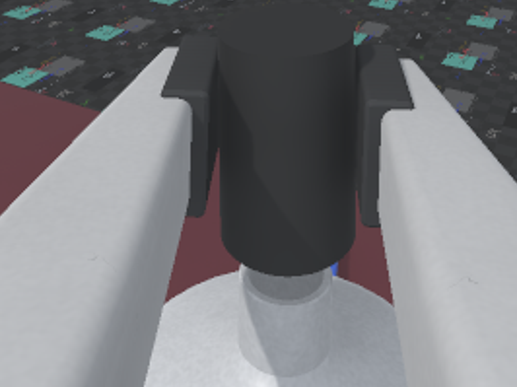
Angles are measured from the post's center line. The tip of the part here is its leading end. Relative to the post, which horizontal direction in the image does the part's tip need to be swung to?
Left

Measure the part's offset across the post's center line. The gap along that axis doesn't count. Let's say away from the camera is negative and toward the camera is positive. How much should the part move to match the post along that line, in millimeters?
-3.8 mm

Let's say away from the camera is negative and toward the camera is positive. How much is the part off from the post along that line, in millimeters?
+3.8 mm

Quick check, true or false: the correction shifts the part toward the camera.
False
